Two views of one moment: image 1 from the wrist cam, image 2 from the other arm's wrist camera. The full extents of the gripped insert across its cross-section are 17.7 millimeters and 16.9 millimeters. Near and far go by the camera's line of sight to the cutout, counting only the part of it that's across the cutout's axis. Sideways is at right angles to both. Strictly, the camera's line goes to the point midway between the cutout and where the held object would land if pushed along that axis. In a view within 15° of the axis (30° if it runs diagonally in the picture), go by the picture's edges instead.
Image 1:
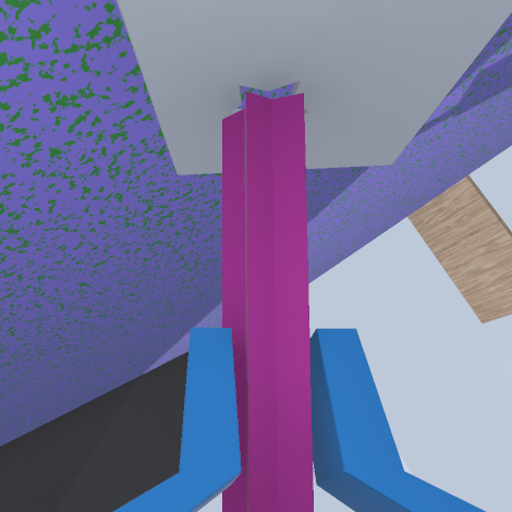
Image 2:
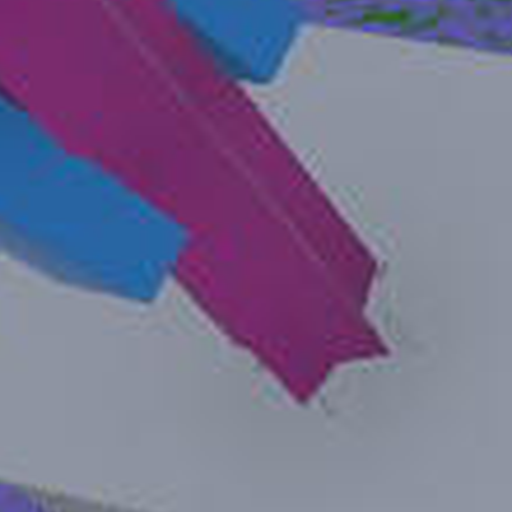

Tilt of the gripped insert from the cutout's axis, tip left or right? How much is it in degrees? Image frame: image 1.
Right, 0.7°

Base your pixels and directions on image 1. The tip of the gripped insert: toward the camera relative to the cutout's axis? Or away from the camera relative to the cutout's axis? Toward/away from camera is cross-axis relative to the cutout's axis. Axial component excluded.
Toward

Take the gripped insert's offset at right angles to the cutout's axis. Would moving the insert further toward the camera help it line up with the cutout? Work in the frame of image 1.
No

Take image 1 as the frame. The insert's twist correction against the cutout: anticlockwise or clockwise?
The twist correction is anticlockwise.

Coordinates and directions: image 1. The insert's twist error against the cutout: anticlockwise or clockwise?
The twist error is clockwise.

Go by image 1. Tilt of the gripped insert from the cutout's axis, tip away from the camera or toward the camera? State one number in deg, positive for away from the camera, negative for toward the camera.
-2.5
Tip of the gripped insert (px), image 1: (266, 113)
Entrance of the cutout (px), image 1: (266, 107)
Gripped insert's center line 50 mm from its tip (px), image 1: (269, 357)
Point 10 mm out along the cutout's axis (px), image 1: (267, 151)
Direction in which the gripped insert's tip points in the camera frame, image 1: [0.01, -0.99, 0.12]
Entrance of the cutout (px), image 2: (335, 333)
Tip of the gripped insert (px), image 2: (318, 325)
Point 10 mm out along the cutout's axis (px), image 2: (302, 297)
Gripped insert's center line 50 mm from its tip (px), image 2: (151, 131)
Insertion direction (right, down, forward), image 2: [0.30, 0.45, 0.84]
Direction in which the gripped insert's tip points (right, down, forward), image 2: [0.26, 0.43, 0.86]
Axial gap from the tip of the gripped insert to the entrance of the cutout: 2.1 mm
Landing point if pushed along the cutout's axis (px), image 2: (325, 332)
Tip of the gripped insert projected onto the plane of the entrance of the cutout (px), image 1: (266, 104)

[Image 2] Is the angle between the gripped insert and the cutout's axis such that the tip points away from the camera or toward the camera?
Away

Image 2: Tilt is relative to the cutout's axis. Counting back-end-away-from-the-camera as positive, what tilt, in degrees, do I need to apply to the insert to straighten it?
2.4 degrees

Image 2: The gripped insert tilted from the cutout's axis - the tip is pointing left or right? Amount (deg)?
Left, 0.9°
